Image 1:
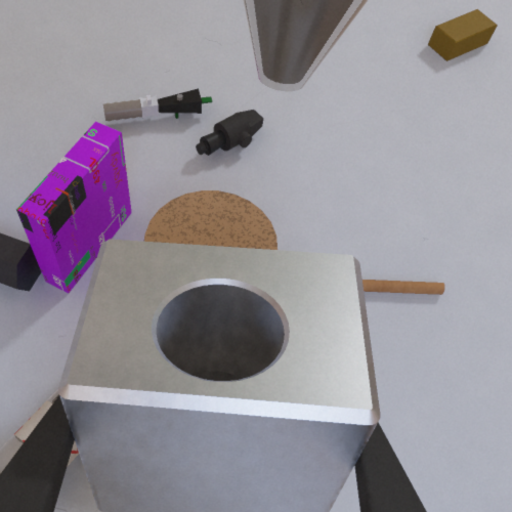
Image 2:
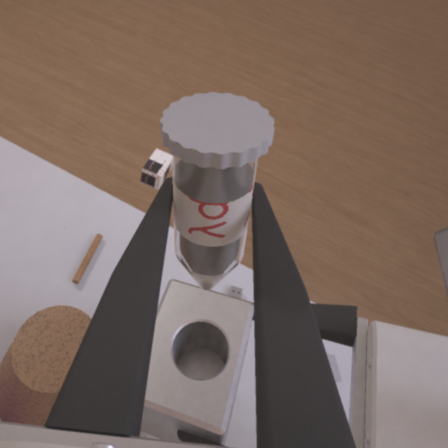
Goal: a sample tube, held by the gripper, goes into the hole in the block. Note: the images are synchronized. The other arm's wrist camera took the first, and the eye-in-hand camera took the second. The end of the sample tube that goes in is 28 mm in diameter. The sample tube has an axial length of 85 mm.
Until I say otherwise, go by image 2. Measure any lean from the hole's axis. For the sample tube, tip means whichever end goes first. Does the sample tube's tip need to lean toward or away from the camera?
It needs to lean away from the camera.

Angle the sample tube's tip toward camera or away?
away

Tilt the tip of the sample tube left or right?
Right

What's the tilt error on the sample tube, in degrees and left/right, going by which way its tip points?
2° left

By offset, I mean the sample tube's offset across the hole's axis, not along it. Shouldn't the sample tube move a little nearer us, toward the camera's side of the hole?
Yes

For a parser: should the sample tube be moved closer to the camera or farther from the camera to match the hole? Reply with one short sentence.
It should be moved closer to the camera.

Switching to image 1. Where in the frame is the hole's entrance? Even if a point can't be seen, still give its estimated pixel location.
(220, 326)

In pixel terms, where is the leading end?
(281, 79)

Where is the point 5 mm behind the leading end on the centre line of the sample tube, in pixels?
(289, 43)

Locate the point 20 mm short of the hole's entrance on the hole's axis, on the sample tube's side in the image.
(225, 261)

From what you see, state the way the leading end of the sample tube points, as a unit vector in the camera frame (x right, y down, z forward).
[-0.09, 0.59, 0.80]

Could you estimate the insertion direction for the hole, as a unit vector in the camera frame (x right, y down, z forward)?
[0.00, 0.60, 0.80]

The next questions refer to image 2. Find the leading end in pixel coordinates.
(206, 283)

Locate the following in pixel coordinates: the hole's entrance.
(200, 348)

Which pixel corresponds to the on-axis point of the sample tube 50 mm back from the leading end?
(211, 202)

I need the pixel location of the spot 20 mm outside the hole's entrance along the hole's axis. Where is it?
(200, 332)

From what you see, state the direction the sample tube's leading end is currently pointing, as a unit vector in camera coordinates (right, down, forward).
[0.00, 0.77, 0.64]

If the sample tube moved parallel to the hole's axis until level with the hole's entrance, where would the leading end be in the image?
(206, 337)

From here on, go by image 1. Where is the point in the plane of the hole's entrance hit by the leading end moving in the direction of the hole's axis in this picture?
(247, 332)
